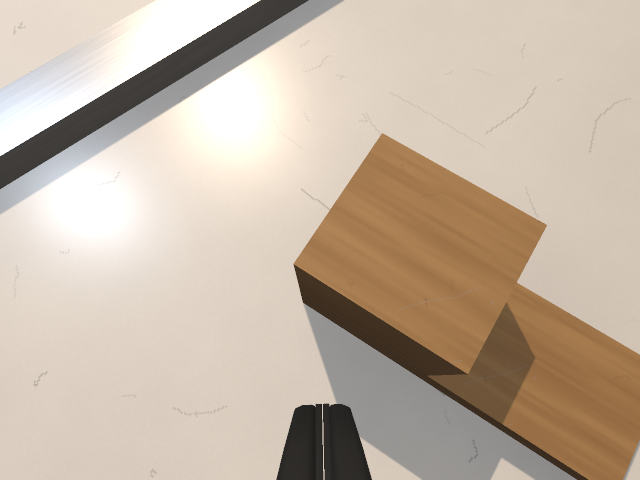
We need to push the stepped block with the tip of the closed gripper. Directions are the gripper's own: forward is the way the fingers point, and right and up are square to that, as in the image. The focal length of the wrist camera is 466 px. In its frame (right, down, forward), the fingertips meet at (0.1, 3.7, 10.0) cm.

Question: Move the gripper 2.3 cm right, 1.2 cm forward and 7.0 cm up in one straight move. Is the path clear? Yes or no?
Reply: No

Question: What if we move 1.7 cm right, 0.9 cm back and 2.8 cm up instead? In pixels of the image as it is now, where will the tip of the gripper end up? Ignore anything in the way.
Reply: (421, 329)
